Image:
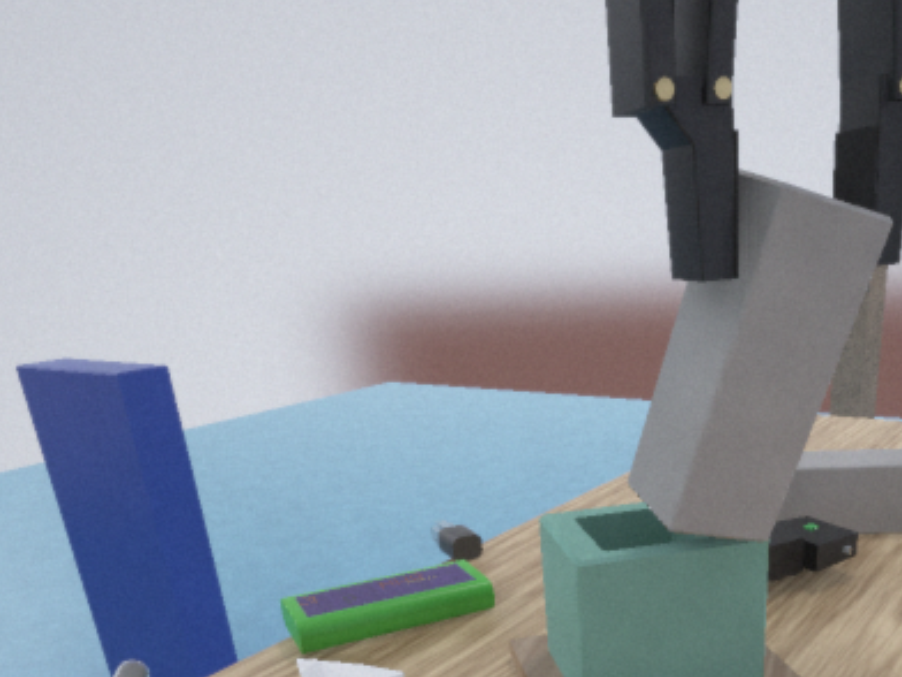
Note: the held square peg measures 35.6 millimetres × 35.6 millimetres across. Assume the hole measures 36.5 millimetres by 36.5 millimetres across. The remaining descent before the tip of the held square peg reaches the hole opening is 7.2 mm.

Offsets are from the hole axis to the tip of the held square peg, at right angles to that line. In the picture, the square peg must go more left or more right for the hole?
More left
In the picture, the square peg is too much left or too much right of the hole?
Too much right
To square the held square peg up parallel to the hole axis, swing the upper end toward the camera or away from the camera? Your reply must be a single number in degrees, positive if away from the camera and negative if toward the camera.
+3
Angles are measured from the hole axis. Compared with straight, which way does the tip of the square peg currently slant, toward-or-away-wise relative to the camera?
Away from the camera
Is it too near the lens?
Yes
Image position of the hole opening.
(641, 526)
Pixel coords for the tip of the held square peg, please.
(695, 513)
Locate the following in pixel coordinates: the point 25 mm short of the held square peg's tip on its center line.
(721, 437)
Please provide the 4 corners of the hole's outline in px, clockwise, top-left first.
(572, 518), (673, 505), (714, 536), (603, 551)
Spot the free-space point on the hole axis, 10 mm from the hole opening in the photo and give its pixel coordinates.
(640, 497)
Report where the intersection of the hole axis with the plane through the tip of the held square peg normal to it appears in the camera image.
(640, 505)
